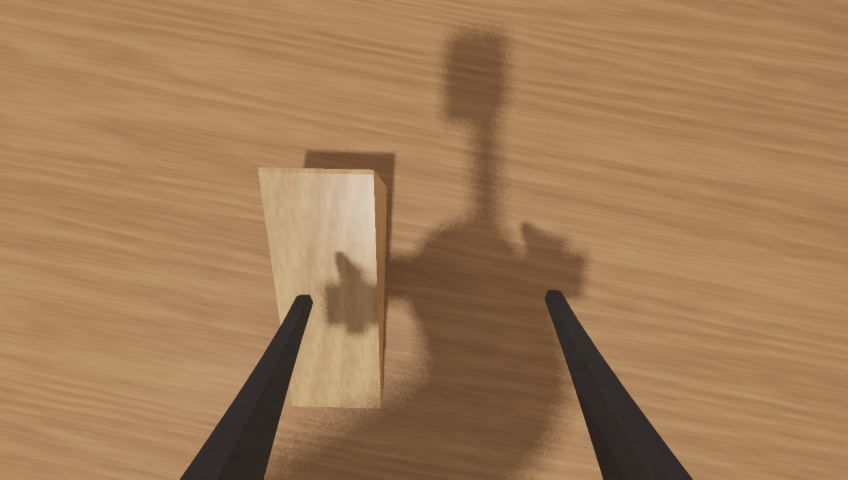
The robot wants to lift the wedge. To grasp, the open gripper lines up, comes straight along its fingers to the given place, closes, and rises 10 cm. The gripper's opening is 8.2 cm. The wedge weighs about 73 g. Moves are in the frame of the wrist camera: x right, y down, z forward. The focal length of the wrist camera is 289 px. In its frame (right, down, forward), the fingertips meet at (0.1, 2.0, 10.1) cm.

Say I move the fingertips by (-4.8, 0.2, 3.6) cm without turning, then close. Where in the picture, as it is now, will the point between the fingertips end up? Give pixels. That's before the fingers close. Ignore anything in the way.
(325, 285)

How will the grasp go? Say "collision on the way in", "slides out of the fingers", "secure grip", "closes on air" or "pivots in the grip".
secure grip

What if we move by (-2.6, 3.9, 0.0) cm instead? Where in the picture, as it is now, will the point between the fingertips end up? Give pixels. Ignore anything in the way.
(353, 409)
